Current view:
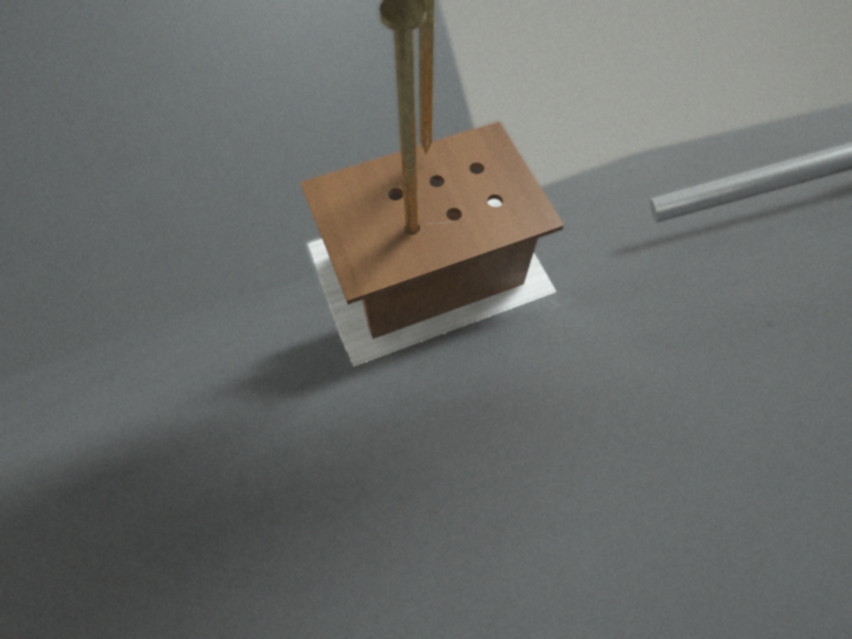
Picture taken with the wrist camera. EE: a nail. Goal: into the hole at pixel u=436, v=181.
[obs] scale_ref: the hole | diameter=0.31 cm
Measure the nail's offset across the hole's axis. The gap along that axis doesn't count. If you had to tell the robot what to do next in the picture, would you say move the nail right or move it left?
I'd say move it right.

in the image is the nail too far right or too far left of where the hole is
too far left

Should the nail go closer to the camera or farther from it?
Closer
